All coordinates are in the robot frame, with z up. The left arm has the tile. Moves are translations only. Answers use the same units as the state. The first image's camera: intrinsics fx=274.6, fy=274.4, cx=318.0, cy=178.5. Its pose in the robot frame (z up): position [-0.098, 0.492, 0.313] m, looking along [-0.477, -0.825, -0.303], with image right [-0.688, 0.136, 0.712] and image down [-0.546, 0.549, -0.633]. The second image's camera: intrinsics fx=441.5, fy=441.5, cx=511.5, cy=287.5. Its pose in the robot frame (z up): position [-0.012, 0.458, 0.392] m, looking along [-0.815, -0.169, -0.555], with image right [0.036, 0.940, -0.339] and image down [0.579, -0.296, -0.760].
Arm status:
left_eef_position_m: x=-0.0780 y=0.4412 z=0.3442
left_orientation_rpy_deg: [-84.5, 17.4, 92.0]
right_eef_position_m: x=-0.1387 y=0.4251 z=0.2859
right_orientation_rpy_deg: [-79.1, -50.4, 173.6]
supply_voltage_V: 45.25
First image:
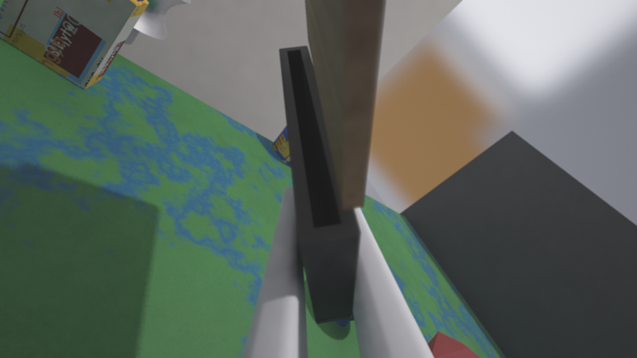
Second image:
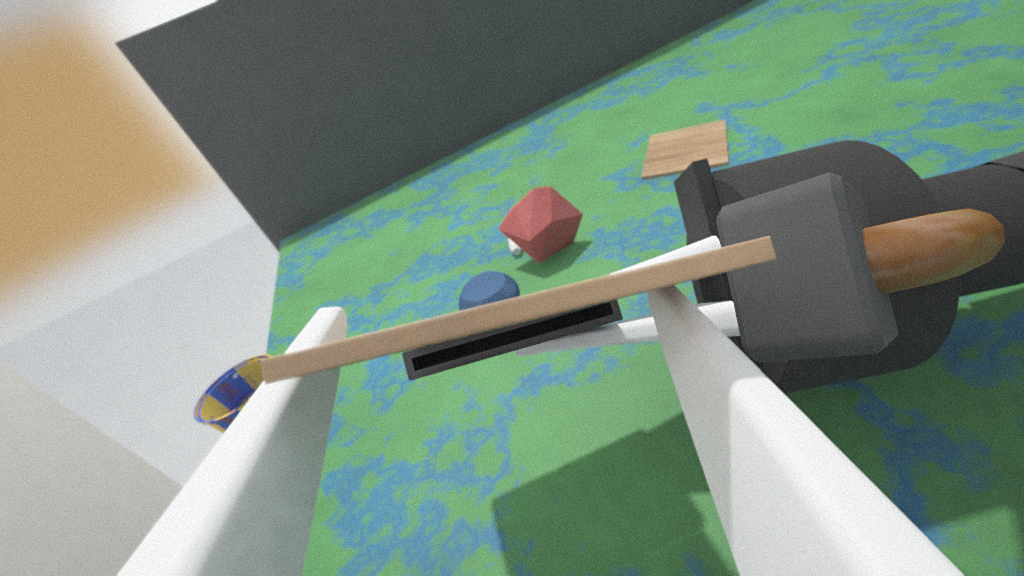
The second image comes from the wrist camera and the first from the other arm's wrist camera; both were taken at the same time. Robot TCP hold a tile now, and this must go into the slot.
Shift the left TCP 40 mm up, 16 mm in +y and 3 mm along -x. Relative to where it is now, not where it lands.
x=-0.0030 y=0.0160 z=0.0400

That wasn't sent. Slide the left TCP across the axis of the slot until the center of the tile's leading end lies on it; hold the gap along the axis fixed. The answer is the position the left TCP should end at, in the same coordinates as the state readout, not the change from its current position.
x=-0.0748 y=0.4410 z=0.3404

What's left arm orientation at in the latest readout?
[-84.5, 17.4, 92.0]
